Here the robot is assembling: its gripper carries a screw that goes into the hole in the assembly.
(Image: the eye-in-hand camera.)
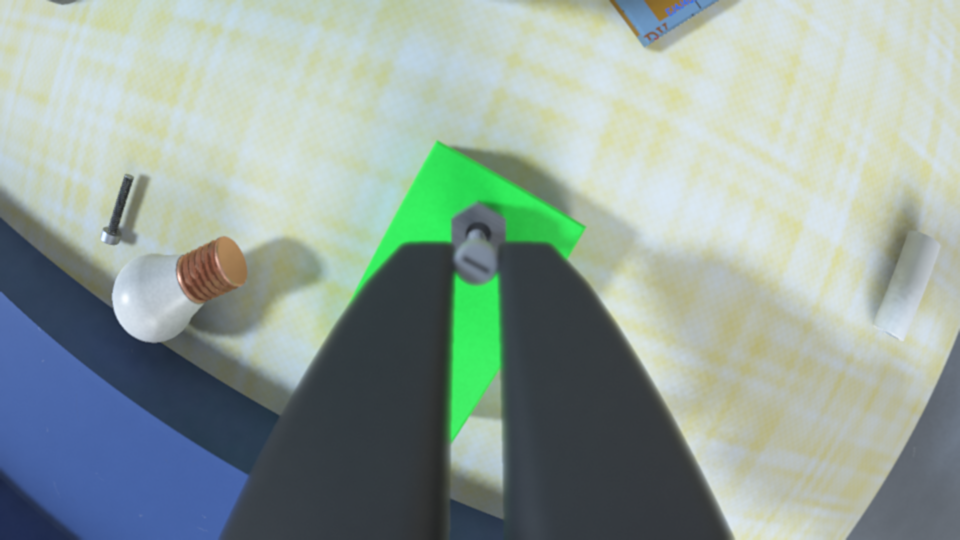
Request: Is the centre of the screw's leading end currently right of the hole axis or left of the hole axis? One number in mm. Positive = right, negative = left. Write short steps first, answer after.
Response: Tip at [476, 238], hole at [478, 234]
Gap along the axis ≈ 1.6 mm
Pushed straight in, it lands at [476, 237]
Its miss has a component of 1.9 px left
Scale that way ≈ 5.99 px/mm
Offset = 1.9 / 5.99 = 0.3 mm
So: -0.3
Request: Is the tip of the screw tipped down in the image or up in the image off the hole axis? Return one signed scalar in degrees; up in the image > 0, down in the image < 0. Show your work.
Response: Tip at [476, 238]
10 mm back along its center line: [476, 251]
If it were straight, that would be at [476, 247]
The difference has a component of 4.0 px down in the image
At about 6.88 px/mm, that's 4.0 / 6.88 = 0.6 mm
Its back end leans asin(0.6 / 10) = 3° that way, so its tip points up in the image
So: 3
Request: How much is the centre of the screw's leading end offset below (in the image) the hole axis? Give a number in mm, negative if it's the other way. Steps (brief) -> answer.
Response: Tip at [476, 238], hole at [478, 234]
Gap along the axis ≈ 1.6 mm
Pushed straight in, it lands at [476, 237]
Its miss has a component of 2.3 px down in the image
Scale that way ≈ 5.94 px/mm
Offset = 2.3 / 5.94 = 0.4 mm
So: 0.4
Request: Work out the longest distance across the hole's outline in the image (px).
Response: 26
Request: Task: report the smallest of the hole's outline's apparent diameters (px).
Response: 26
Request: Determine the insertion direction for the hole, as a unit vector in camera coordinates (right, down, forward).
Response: [-0.01, -0.19, 0.98]
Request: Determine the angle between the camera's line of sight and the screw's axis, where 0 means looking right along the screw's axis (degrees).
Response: 11
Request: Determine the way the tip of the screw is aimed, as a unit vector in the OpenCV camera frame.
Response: [-0.01, -0.25, 0.97]
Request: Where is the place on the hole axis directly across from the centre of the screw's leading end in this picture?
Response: [478, 236]
